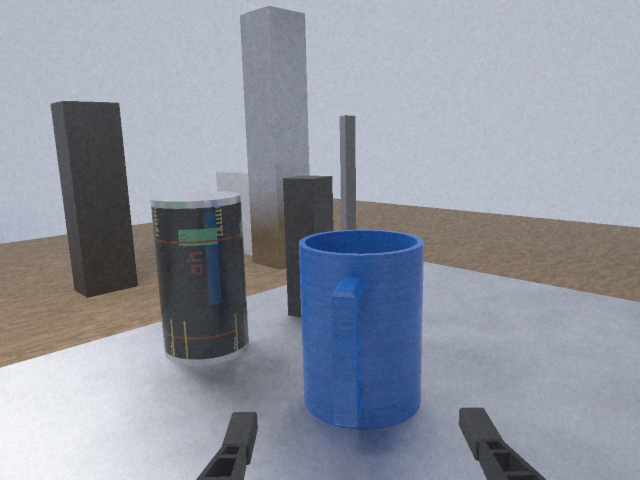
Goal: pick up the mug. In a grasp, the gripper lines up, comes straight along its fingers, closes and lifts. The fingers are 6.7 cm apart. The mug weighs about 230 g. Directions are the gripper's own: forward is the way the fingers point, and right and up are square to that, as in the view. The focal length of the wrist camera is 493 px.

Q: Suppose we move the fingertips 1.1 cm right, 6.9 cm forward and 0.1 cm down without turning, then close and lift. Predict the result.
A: The fingers miss it, and close on air.

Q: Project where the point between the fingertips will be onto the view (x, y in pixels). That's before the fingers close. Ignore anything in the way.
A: (370, 338)

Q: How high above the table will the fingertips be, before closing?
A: 6.9 cm

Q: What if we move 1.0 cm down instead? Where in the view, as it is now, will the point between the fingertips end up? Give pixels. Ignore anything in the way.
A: (358, 445)

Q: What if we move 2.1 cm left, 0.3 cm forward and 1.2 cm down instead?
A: (295, 448)
